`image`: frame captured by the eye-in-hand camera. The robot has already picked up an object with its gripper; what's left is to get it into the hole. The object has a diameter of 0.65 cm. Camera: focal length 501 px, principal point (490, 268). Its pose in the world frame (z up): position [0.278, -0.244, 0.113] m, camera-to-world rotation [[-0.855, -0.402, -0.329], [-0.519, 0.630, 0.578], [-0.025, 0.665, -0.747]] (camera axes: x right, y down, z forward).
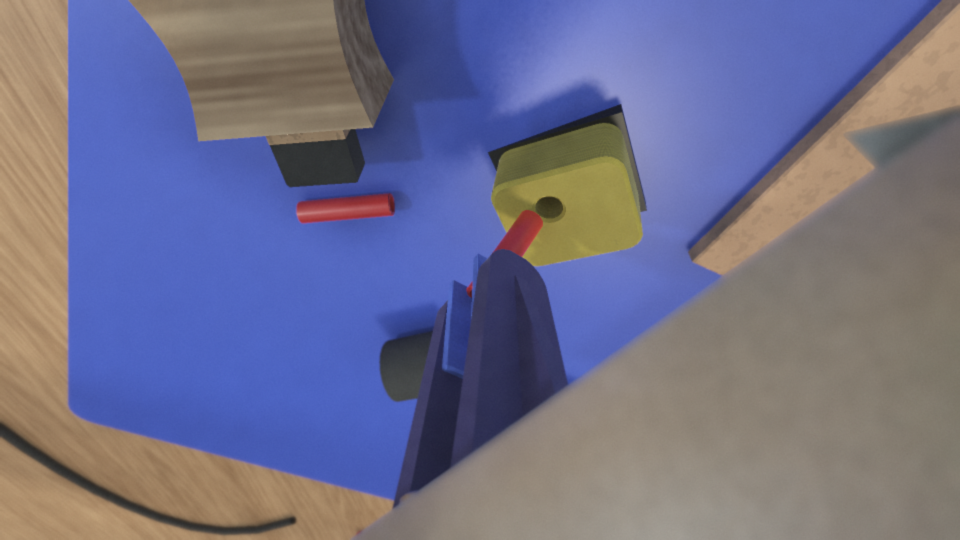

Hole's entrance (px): (548, 209)
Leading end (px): (531, 220)
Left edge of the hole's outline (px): (535, 208)
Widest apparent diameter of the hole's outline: 28 px
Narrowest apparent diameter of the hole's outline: 22 px
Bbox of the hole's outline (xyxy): [535, 198, 562, 220]
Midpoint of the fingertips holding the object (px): (490, 282)
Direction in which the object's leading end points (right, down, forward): [0.48, -0.69, 0.55]
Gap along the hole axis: 1.4 mm
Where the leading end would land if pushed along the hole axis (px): (531, 216)
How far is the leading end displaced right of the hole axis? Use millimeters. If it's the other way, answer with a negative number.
-4.1
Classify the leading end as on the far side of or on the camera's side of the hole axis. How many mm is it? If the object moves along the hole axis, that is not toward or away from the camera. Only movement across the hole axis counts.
2.9 mm to the far side
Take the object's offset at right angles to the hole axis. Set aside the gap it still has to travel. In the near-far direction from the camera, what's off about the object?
It's too far from the camera.
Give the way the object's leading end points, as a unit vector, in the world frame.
[-0.32, -0.37, -0.88]
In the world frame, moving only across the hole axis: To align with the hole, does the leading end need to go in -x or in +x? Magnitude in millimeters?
2.1 mm -x
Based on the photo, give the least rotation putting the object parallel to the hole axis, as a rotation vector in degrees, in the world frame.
[16, -15, 0]
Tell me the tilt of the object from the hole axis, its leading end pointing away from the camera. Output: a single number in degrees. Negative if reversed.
-7
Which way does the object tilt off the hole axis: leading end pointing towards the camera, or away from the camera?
Towards
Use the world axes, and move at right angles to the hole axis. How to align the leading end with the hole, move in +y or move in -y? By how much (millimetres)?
4.5 mm -y
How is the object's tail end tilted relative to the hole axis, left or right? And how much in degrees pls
21 degrees left
